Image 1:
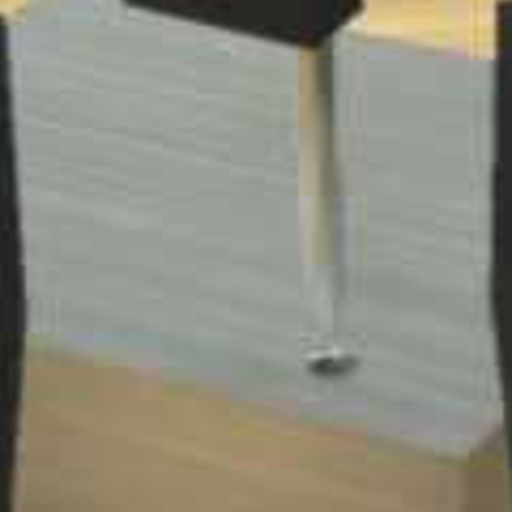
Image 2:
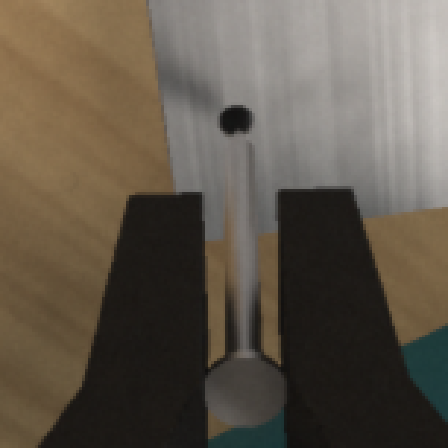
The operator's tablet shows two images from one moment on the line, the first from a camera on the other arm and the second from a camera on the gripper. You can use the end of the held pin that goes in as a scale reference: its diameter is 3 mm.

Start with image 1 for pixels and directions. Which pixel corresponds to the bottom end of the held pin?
(331, 335)
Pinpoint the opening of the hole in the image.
(331, 365)
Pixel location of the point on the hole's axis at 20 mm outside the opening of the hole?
(333, 101)
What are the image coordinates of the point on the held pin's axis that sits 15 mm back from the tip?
(320, 146)
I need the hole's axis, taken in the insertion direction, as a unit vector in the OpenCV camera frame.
[0.03, 0.87, 0.49]
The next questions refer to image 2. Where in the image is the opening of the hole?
(235, 121)
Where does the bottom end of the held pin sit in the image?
(238, 131)
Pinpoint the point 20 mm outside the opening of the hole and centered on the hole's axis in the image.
(260, 215)
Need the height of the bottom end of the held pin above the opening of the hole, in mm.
2.4
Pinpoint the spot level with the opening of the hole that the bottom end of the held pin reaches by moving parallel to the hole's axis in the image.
(235, 121)
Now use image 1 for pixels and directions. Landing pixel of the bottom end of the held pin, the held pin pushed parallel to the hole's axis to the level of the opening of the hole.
(331, 365)
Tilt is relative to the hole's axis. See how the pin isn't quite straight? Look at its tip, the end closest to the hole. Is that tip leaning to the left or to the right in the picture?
Right
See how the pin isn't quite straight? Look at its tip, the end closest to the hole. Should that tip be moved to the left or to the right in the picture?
Left
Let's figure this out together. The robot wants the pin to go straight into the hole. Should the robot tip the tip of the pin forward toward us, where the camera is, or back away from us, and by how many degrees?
Forward toward us, 4.7 degrees.
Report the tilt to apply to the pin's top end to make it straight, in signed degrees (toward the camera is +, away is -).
-4.7°
